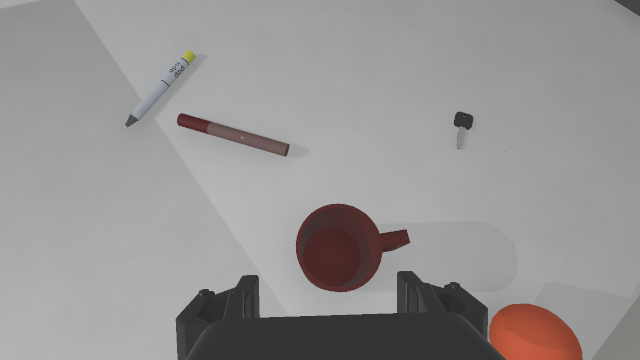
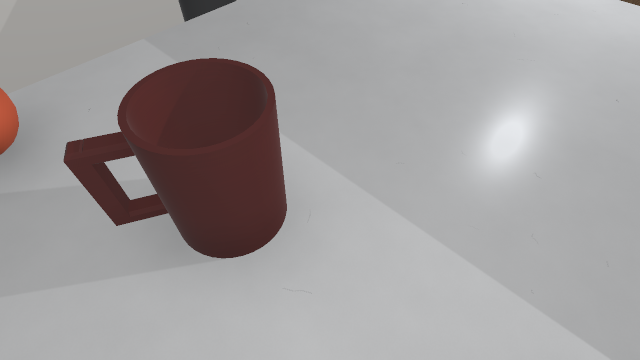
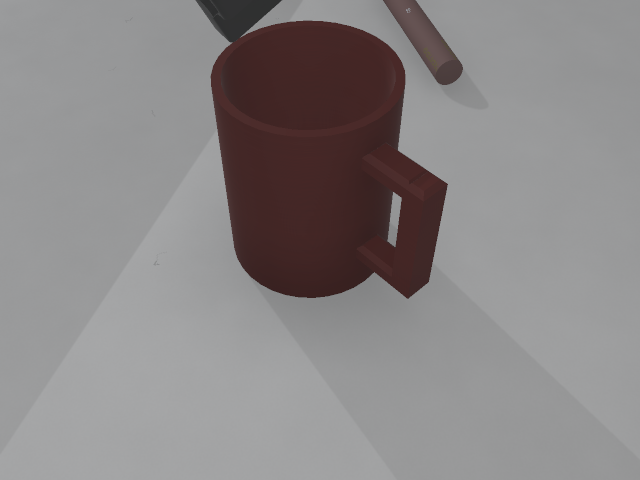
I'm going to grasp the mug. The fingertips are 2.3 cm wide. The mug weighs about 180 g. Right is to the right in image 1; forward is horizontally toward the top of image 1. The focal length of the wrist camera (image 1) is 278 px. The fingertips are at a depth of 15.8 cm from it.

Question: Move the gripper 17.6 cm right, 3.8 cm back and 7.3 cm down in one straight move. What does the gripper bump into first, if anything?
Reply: Nothing

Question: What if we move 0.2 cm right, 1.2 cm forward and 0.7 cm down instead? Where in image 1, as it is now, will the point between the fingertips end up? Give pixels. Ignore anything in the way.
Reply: (331, 273)

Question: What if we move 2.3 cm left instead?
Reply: (287, 294)
